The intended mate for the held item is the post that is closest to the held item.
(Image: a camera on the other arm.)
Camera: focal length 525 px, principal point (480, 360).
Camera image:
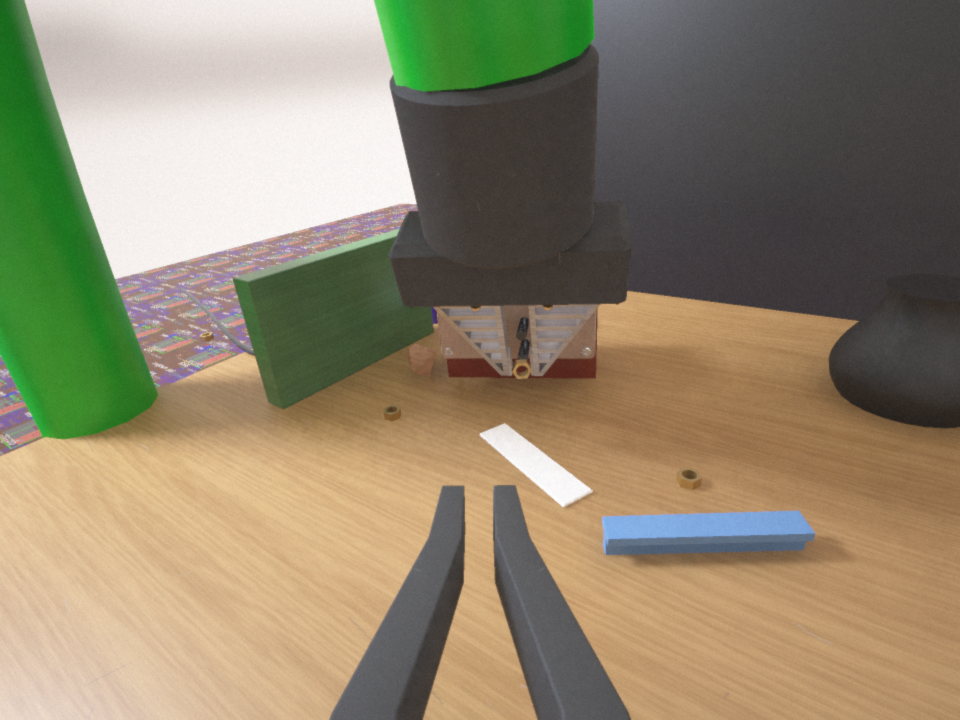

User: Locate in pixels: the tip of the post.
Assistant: (522, 359)
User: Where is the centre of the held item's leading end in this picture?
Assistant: (521, 367)
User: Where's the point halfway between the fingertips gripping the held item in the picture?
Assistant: (522, 372)
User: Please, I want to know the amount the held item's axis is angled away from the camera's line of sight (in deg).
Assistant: 27
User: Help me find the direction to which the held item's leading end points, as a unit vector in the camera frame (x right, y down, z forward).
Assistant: [-0.03, -0.43, 0.90]
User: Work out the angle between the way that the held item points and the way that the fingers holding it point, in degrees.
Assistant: 71
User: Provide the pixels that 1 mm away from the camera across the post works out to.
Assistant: 1.5
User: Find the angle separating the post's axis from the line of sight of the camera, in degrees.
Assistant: 27
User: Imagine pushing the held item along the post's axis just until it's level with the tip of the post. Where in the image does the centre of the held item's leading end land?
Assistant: (522, 358)
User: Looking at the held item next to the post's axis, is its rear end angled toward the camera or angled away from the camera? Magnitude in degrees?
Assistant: Hard to tell from this view: probably between 29 degrees toward and 1 degree away. A closer look or another angle would help.
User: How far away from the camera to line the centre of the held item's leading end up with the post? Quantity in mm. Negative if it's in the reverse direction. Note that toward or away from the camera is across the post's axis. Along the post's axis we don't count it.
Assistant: 0.7
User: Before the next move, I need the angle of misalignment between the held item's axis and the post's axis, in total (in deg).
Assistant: 11
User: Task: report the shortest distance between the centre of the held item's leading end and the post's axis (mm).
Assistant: 0.7
